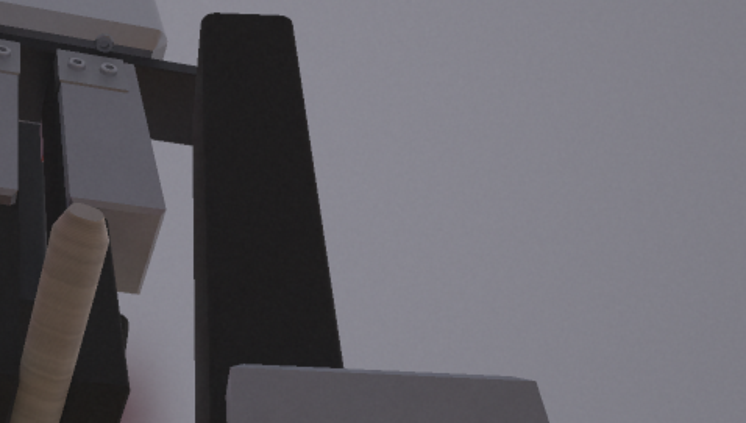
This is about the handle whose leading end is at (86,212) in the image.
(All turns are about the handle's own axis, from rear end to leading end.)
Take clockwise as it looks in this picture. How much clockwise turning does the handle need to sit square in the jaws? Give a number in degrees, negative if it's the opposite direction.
-22
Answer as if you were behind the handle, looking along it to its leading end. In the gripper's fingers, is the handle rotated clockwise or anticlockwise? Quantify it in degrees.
22° anticlockwise
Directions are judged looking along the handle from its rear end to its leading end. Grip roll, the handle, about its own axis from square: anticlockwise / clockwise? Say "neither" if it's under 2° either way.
Anticlockwise
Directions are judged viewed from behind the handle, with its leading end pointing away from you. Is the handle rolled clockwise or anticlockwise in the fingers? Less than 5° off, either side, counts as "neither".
Anticlockwise
